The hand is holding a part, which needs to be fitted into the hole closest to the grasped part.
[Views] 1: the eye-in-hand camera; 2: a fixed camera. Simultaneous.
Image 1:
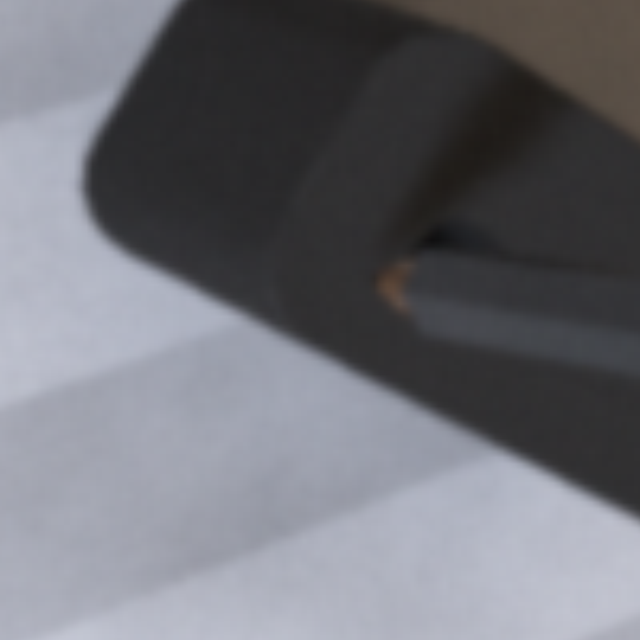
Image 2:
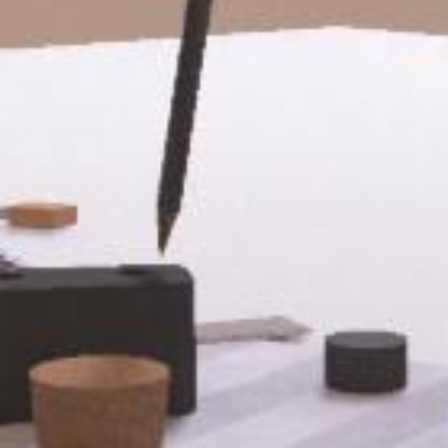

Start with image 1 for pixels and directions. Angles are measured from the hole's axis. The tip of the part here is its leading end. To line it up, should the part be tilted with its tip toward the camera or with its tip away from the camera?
Tilt it 8° with its tip toward the camera.
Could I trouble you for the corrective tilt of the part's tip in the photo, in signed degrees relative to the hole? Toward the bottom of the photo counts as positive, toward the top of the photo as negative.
-7°
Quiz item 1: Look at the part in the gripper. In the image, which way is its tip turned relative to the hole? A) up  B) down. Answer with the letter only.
B
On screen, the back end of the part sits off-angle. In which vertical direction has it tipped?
Up
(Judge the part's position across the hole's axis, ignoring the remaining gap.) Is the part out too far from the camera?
No
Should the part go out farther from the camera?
Yes
